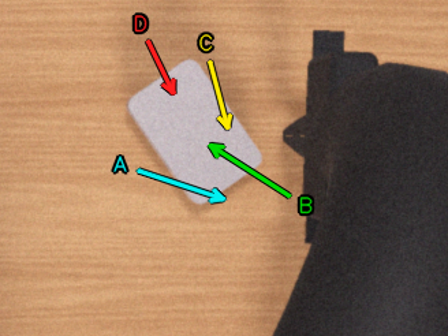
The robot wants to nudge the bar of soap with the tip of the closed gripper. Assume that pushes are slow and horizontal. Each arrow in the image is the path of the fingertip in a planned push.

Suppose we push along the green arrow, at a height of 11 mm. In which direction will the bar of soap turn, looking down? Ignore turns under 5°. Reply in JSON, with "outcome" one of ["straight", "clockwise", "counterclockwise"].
{"outcome": "straight"}
